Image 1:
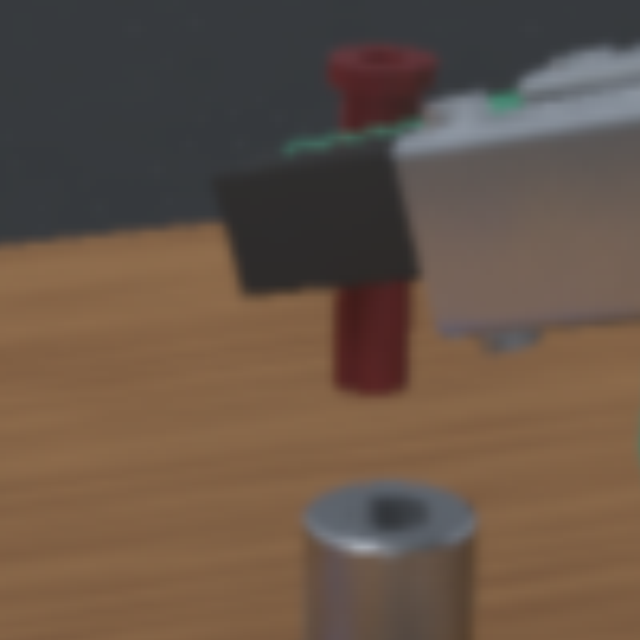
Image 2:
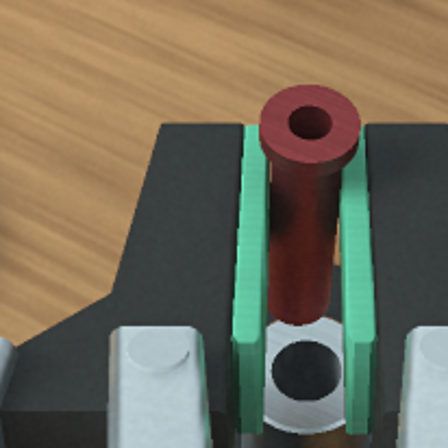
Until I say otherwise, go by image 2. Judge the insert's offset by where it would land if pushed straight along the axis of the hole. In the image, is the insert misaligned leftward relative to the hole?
Yes
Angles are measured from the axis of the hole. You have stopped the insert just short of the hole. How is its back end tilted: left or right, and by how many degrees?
Right, 2°
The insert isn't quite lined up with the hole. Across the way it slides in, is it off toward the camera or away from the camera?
away
